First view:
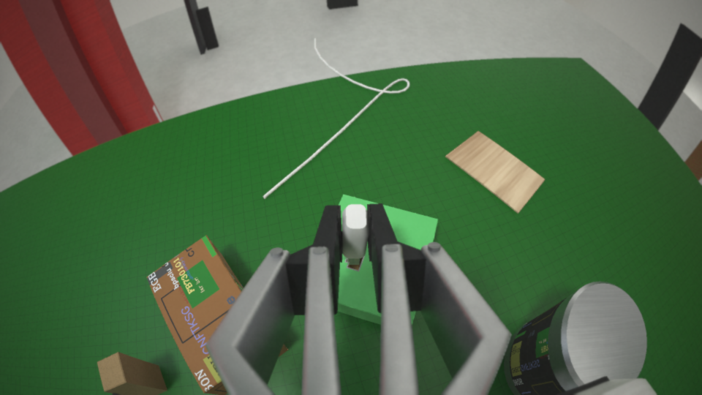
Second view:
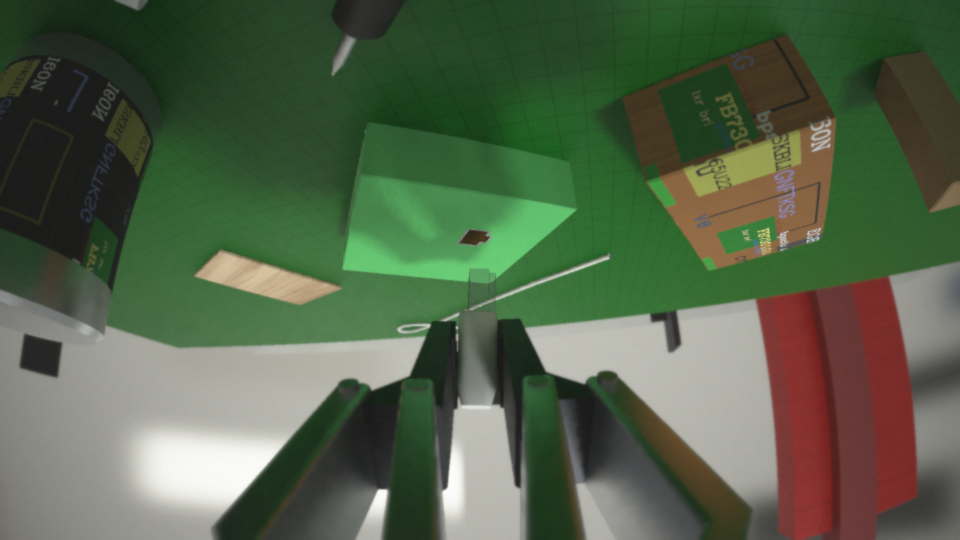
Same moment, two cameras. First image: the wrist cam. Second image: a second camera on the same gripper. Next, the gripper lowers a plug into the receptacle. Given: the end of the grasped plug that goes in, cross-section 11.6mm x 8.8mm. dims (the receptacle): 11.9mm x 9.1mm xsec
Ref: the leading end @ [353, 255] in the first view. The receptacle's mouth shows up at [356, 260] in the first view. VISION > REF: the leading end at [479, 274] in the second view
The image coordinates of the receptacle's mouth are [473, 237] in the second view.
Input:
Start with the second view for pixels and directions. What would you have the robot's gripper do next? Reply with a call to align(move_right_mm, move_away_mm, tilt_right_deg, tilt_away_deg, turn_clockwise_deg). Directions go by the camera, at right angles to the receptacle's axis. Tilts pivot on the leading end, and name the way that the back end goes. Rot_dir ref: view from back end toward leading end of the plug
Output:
align(-1.7, 4.3, 3, 2, 21)
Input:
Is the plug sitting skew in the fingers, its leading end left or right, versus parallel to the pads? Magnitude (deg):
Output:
right, 3°
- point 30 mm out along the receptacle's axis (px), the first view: [355, 236]
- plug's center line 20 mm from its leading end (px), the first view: [354, 239]
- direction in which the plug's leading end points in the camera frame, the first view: [-0.03, 0.56, 0.83]
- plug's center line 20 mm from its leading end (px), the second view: [477, 332]
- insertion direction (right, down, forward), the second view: [-0.03, -0.93, 0.35]
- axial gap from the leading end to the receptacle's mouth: 15.9 mm
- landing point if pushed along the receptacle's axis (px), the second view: [477, 232]
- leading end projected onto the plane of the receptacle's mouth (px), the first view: [353, 266]
